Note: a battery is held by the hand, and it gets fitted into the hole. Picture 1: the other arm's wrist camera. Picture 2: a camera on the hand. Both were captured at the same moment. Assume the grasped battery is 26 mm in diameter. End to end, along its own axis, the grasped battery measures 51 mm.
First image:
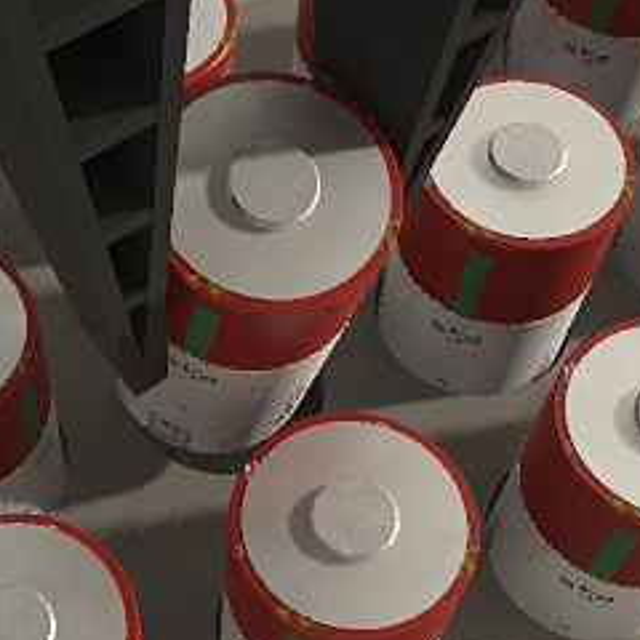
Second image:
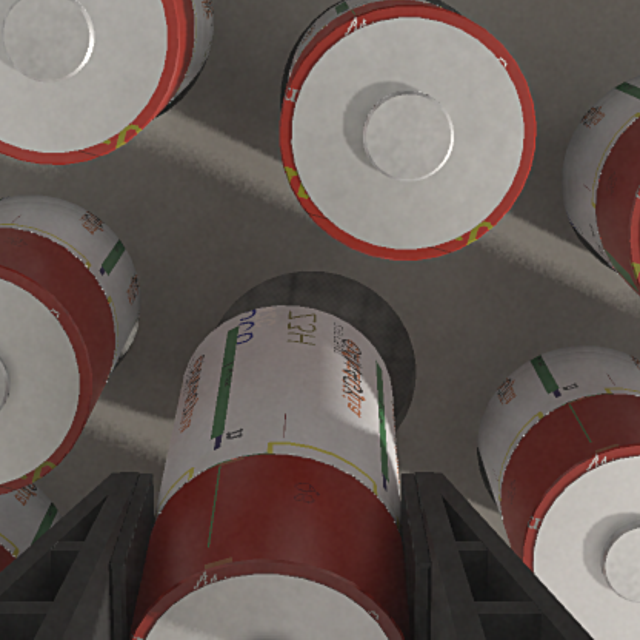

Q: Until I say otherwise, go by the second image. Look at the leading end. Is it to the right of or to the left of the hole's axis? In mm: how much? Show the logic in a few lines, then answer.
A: Leading end at [287, 398], hole at [310, 373]
Gap along the axis ≈ 10.2 mm
Pushed straight in, it lands at [288, 374]
Its miss has a component of 22.1 px to the left
Scale that way ≈ 7.66 px/mm
Offset = 22.1 / 7.66 = 2.9 mm
Answer: Left, 2.9 mm
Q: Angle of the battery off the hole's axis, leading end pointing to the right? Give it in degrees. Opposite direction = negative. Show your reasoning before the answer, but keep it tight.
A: Leading end at [287, 398]
30 mm back along its center line: [277, 546]
If it were straight, that would be at [280, 492]
The difference has a component of 1.6 px to the left
At about 9.76 px/mm, that's 1.6 / 9.76 = 0.2 mm
Its rear end leans asin(0.2 / 30) = 0° that way
Answer: 0
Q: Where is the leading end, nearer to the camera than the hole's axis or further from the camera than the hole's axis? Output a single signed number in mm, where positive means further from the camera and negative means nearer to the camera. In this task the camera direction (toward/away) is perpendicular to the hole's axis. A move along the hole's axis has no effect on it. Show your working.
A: The second image: leading end at [287, 398], hole at [310, 373]
The first image: leading end at [209, 358], hole at [225, 384]
Let g be the gap along the axis, d the offset away from the second image's camera, and s the offset to the right in the second image
s ≈ -2.9 mm
In the second image it looks 3.1 mm out along the axis: 0.3 g + 0.95 d + 0.03 s = 3.1
In the first image it looks 3.3 mm out along the axis: 0.48 g - 0.72 d + 0.51 s = 3.3
Solving: g = 10.2 mm, d = 0.1 mm
Answer: 0.1
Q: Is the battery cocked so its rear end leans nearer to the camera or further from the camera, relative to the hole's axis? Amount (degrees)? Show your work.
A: Leading end at [287, 398]
30 mm back along its center line: [277, 546]
If it were straight, that would be at [280, 492]
The difference has a component of 56.7 px further from the camera
At about 9.19 px/mm, that's 56.7 / 9.19 = 6.2 mm
Its rear end leans asin(6.2 / 30) = 12° that way, so its leading end points nearer to the camera
Answer: Further, 12°
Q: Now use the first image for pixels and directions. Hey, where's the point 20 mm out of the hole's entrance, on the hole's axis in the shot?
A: [229, 308]
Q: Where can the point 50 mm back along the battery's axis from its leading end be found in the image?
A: [271, 187]
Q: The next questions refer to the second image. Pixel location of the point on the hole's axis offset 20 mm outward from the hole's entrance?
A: [310, 425]
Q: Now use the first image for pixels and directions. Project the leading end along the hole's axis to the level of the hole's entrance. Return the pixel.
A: [208, 395]
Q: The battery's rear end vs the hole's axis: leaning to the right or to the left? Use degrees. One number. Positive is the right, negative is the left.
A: 6
